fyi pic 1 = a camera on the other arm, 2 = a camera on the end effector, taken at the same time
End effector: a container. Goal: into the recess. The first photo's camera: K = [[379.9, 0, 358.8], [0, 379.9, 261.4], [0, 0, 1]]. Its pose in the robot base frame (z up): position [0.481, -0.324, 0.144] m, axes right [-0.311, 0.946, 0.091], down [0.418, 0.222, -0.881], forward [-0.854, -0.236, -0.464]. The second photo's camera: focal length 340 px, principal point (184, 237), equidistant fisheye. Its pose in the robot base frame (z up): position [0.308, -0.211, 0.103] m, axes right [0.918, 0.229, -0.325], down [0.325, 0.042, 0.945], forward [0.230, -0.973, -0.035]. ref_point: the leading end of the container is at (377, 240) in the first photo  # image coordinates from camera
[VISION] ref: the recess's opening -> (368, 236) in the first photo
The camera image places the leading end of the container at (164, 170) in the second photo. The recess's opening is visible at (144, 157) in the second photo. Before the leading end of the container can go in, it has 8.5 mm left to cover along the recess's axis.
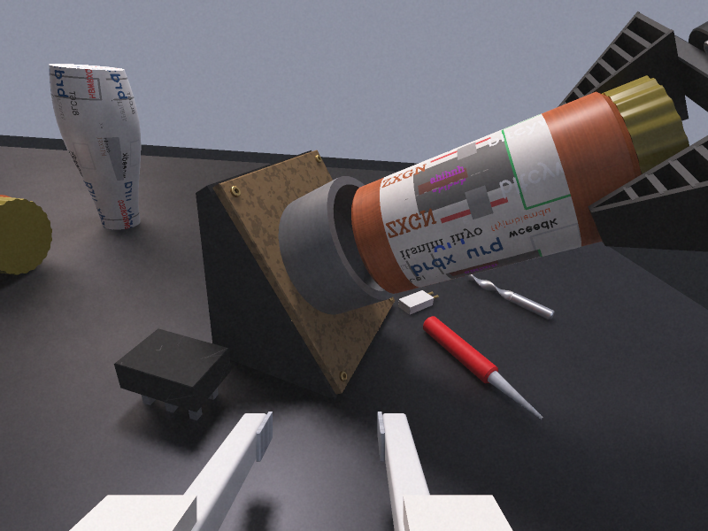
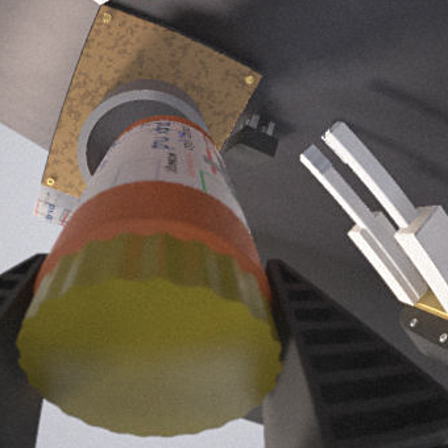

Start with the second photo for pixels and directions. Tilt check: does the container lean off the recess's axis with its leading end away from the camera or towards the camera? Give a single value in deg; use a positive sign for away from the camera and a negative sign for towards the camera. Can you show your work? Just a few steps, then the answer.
Leading end at (164, 170)
50 mm back along its center line: (159, 224)
If it were straight, that would be at (163, 235)
The difference has a component of 10.6 px towards the camera
At about 2.58 px/mm, that's 10.6 / 2.58 = 4.1 mm
Its rear end leans asin(4.1 / 50) = 5° that way, so its leading end points away from the camera
=> 5

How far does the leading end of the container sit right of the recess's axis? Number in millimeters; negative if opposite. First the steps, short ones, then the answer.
Leading end at (164, 170), recess at (144, 157)
Gap along the axis ≈ 8.5 mm
Pushed straight in, it lands at (164, 162)
Its miss has a component of 21.1 px right
Scale that way ≈ 2.14 px/mm
Offset = 21.1 / 2.14 = 9.9 mm
=> 9.9

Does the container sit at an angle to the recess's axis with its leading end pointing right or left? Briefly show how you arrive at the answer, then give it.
Leading end at (164, 170)
50 mm back along its center line: (159, 224)
If it were straight, that would be at (163, 235)
The difference has a component of 4.8 px left
At about 3.14 px/mm, that's 4.8 / 3.14 = 1.5 mm
Its rear end leans asin(1.5 / 50) = 2° that way, so its leading end points right
=> Right

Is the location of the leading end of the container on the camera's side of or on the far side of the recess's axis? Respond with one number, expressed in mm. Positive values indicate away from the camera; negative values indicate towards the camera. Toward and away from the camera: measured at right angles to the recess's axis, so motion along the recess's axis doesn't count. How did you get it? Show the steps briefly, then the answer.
The second photo: leading end at (164, 170), recess at (144, 157)
The first photo: leading end at (377, 240), recess at (368, 236)
Let g be the gap along the axis, d the offset away from the second photo's camera, and s the offset to the right in the second photo
s ≈ 9.9 mm
In the second photo it looks 4.3 mm out along the axis: 0.39 g + 0.92 d - 0.07 s = 4.3
In the first photo it looks 3.3 mm out along the axis: 0.89 g - 0.22 d - 0.4 s = 3.3
Solving: g = 8.6 mm, d = 1.8 mm
=> 1.8
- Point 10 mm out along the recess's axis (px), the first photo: (385, 229)
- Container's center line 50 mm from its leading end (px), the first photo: (487, 204)
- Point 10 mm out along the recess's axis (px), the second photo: (142, 165)
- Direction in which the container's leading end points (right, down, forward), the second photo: [-0.02, -0.52, 0.86]
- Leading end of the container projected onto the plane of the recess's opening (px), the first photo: (362, 246)

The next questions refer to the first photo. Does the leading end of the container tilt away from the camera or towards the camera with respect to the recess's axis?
Towards
